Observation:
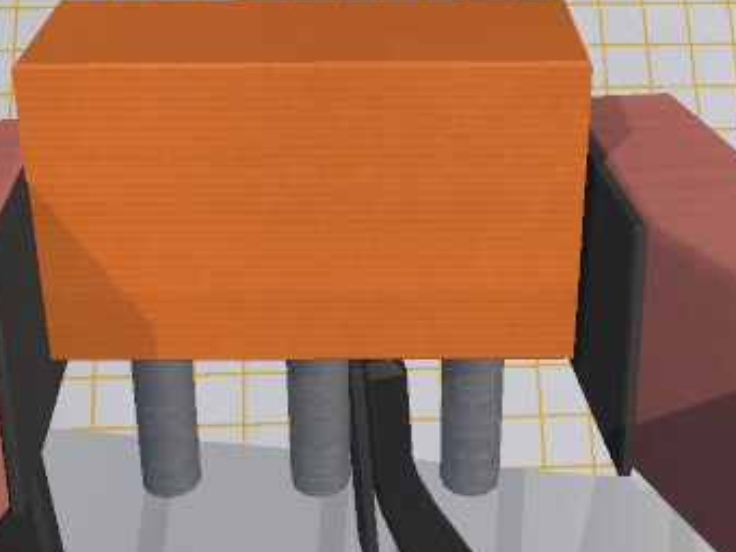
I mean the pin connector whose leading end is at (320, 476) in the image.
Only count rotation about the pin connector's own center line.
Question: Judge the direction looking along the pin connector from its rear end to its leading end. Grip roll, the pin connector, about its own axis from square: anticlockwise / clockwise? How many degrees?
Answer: 4.9 degrees clockwise
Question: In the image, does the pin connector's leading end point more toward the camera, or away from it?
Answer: Away
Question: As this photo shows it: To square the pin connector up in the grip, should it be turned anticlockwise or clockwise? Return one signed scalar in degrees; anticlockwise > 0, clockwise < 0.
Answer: +4.9
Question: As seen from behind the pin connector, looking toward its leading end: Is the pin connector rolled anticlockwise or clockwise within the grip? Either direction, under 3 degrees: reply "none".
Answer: Clockwise
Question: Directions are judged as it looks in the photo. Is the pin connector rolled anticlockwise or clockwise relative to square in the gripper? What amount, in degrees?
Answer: 4.9 degrees clockwise
